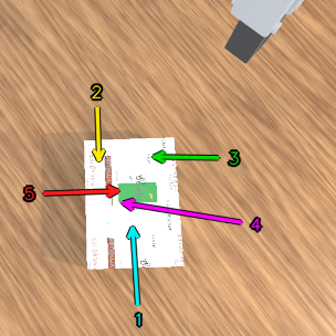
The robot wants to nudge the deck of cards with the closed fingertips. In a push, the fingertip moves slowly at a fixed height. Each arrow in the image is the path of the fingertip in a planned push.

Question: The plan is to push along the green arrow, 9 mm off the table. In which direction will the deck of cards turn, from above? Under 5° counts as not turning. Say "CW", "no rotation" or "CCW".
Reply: CCW

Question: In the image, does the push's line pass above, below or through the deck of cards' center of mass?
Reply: Above it

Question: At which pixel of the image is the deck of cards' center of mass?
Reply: [131, 203]

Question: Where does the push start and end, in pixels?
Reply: From [217, 157] to [154, 156]
